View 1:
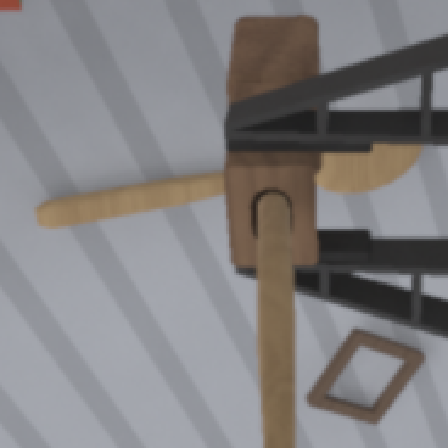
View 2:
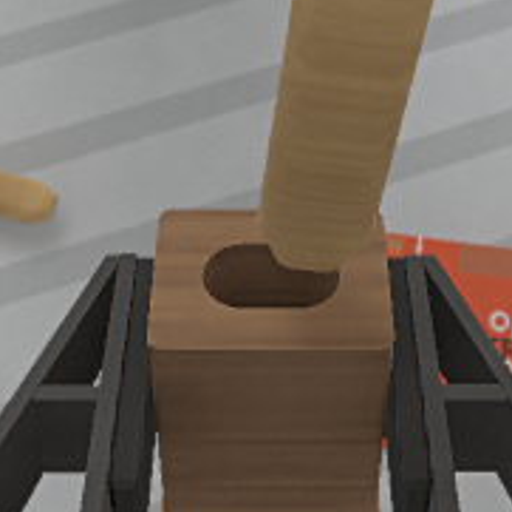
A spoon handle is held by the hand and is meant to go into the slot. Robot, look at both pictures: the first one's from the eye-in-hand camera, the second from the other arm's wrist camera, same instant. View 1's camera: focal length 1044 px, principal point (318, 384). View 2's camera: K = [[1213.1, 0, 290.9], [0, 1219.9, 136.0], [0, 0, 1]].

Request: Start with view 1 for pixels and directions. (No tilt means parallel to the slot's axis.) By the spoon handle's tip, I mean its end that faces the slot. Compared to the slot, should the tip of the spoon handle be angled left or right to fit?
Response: Right.
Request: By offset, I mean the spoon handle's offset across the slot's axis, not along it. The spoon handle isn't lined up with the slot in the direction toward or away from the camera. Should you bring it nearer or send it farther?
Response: Farther
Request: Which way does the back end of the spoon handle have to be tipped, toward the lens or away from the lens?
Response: Away from the lens
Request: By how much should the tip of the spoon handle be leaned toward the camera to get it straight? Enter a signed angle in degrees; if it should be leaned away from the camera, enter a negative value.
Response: 7°
